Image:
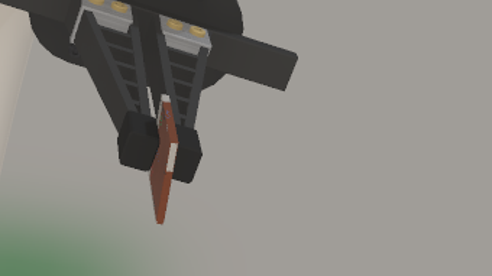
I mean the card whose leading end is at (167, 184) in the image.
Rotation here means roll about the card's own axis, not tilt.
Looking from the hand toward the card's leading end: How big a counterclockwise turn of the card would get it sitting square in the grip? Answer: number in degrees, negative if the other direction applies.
+10
